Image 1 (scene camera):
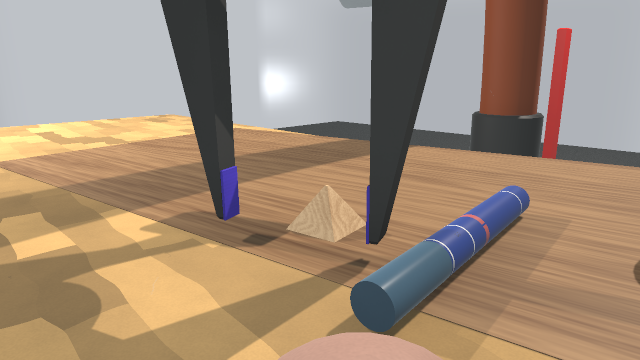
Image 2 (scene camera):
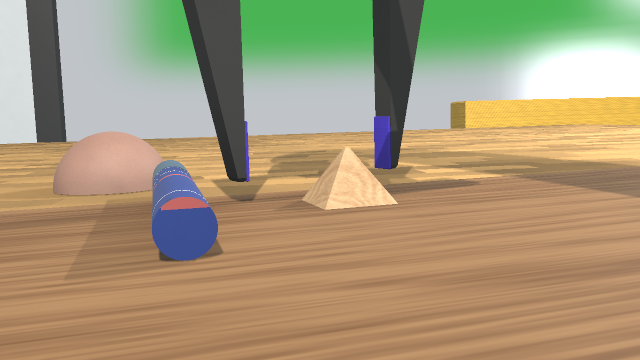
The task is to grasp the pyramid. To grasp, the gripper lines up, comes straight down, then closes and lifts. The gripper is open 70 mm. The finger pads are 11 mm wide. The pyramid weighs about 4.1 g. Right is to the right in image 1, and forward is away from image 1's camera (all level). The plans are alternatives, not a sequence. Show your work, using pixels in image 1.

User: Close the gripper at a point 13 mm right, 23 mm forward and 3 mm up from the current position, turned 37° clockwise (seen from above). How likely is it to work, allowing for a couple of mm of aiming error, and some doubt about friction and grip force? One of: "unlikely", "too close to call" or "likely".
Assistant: Open fingertips: (296, 189) and (364, 226)
Their height above the table: 12 mm
Way in: clear.
The fingers overlap it by 10 mm from their tips.
They meet a corner or a slope.
That's too steep for friction to hold.
Answer: unlikely

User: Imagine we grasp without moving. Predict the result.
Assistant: Open fingertips: (233, 217) and (370, 239)
Their height above the table: 9 mm
Way in: clear.
Between the pads: nothing. They close 12 mm to the side of it.
Answer: The fingers miss it, and close on air.
